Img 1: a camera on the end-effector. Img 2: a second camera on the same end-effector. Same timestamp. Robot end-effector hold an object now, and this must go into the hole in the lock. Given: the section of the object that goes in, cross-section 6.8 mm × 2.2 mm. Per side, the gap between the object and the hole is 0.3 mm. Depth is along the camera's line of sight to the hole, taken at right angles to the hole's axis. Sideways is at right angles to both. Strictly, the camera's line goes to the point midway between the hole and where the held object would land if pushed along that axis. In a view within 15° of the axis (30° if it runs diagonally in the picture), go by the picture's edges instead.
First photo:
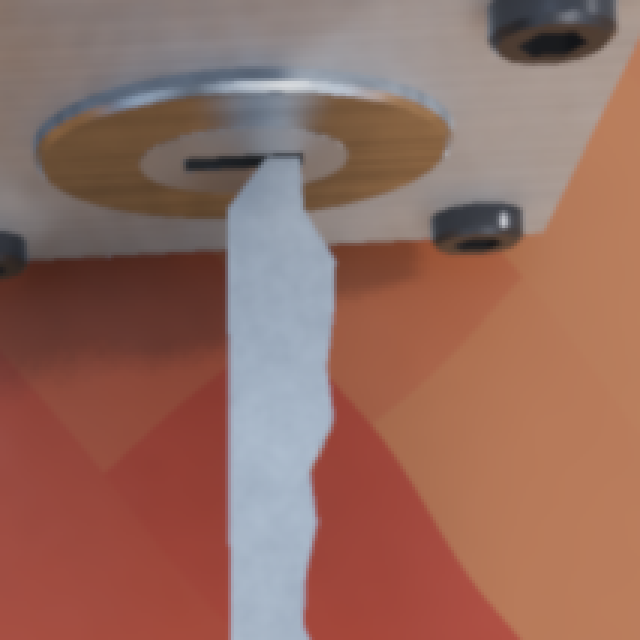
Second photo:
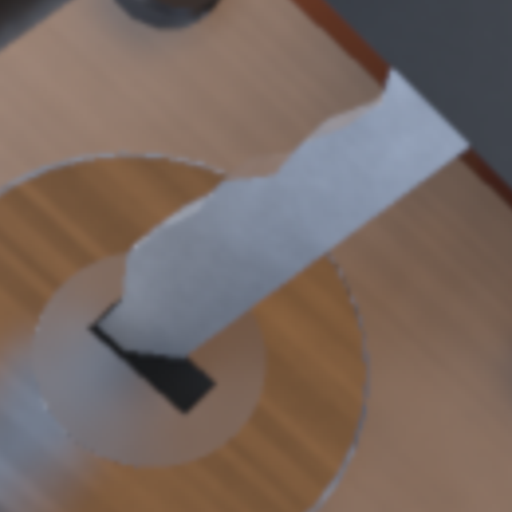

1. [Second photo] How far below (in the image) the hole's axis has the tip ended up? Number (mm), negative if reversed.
-2.5

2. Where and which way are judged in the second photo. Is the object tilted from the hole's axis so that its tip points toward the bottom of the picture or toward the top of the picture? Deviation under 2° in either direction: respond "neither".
Up
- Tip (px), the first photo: (283, 163)
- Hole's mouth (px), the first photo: (243, 161)
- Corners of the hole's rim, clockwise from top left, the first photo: (182, 158), (303, 151), (303, 165), (185, 171)
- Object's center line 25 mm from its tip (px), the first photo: (285, 572)
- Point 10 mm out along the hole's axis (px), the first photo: (251, 327)
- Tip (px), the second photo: (124, 323)
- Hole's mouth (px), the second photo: (152, 357)
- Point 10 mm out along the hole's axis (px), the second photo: (242, 280)
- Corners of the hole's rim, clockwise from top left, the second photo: (86, 329), (120, 297), (217, 384), (185, 417)
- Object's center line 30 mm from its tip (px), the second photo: (427, 92)
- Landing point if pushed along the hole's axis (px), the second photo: (122, 325)
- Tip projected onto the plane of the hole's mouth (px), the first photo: (283, 160)

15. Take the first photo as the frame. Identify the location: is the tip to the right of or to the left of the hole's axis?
Right

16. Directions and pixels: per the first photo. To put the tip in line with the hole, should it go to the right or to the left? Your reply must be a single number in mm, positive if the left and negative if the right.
2.5

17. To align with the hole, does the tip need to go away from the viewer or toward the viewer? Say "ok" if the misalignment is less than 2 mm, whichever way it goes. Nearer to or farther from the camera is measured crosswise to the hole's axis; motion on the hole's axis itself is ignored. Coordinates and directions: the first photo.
ok
